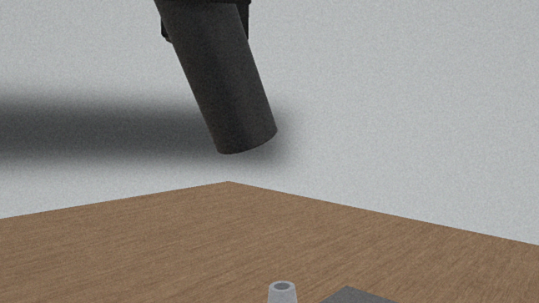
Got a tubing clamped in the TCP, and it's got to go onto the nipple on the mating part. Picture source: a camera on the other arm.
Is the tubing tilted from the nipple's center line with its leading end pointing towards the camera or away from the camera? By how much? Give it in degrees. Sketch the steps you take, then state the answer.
If it were straight, the tubing would be seen about 85° from end-on
It's seen about 74° from end-on
Its tail end leans 85 - 74 = 11° towards the camera, so its leading end points away from the camera
Final answer: away, 11°
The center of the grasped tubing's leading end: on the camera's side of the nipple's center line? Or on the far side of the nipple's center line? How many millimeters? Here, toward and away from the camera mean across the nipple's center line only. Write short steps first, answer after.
Leading end at x=247, y=140, nipple at x=282, y=286
Gap along the axis ≈ 26.9 mm
Pushed straight on, it lands at x=254, y=272
Its miss has a component of 15.2 px away from the camera
Scale that way ≈ 2.04 px/mm
Offset = 15.2 / 2.04 = 7.5 mm
Final answer: far side, 7.5 mm
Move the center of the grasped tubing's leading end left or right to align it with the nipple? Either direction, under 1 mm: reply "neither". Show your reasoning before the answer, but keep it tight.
Leading end at x=247, y=140, nipple at x=282, y=286
Gap along the axis ≈ 26.9 mm
Pushed straight on, it lands at x=254, y=272
Its miss has a component of 27.4 px left
Scale that way ≈ 5.0 px/mm
Offset = 27.4 / 5.0 = 5.5 mm
Final answer: right
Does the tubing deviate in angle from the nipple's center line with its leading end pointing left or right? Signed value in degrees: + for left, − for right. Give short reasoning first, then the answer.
Leading end at x=247, y=140
20 mm back along its center line: x=205, y=30
If it were straight, that would be at x=242, y=25
The difference has a component of 35.2 px left
At about 5.89 px/mm, that's 35.2 / 5.89 = 6.0 mm
Its tail end leans asin(6.0 / 20) = 17° that way, so its leading end points right
Final answer: -17
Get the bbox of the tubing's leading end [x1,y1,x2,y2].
[217, 127, 278, 155]
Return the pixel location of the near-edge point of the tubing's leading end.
x=249, y=150
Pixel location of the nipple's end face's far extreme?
x=281, y=280
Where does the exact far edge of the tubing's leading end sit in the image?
x=246, y=132
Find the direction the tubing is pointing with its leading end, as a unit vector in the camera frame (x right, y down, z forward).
[0.29, 0.83, 0.48]
